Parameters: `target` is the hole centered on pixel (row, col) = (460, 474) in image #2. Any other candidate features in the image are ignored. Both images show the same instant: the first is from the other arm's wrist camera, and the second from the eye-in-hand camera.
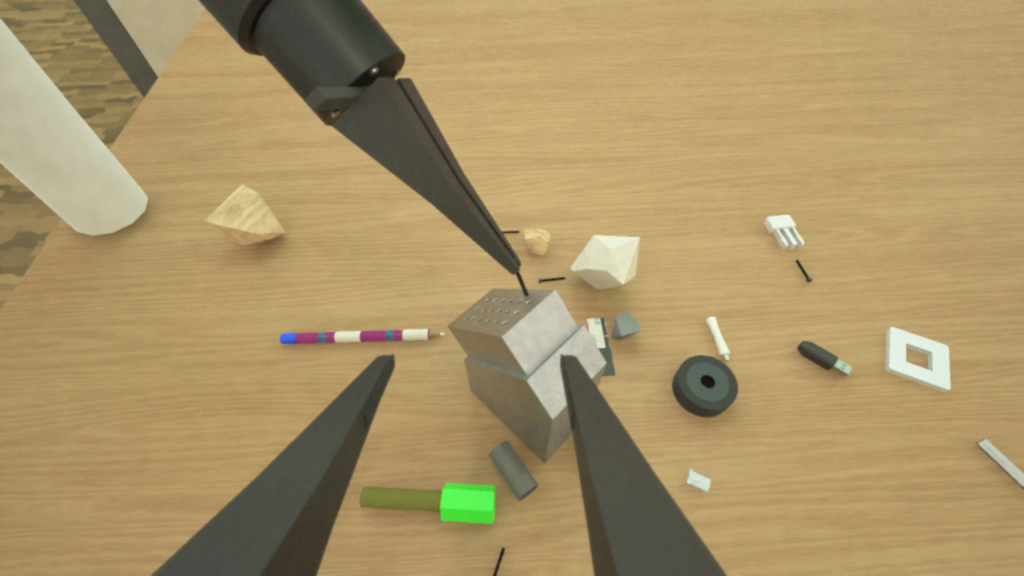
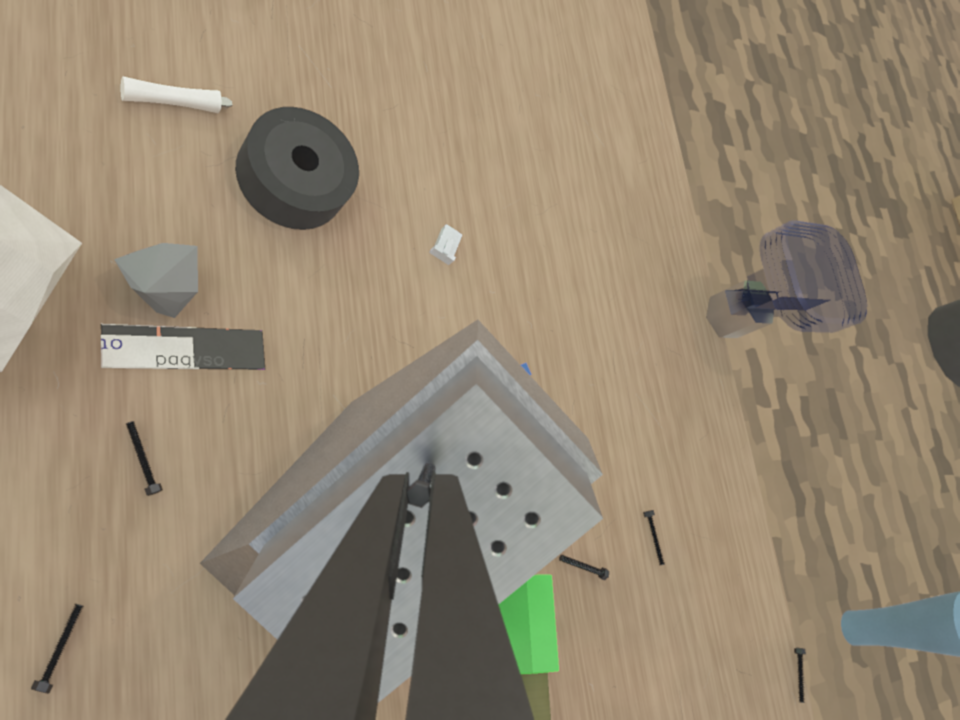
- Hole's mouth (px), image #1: [528, 302]
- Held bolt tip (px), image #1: [526, 295]
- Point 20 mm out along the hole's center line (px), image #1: [511, 274]
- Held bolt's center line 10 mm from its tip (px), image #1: [521, 281]
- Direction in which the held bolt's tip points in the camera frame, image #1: [0.37, 0.87, 0.31]
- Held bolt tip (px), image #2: [429, 468]
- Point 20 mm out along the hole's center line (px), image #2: [473, 494]
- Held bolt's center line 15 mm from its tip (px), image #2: [423, 483]
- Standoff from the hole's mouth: 0.5 mm
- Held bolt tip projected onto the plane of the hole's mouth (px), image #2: [429, 467]
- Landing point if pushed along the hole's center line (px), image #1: [527, 296]

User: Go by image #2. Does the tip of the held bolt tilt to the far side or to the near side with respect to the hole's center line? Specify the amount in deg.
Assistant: 8° to the far side

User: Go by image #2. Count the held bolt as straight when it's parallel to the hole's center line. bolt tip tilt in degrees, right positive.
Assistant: 2

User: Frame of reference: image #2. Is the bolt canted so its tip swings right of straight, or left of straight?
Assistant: Right

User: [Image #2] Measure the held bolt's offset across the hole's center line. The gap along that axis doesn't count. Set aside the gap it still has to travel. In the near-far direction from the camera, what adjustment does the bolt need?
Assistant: Move it nearer the camera.

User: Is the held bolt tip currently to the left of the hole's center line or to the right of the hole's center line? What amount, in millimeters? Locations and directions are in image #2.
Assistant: 10.0 mm left

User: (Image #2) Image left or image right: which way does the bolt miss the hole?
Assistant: Image left
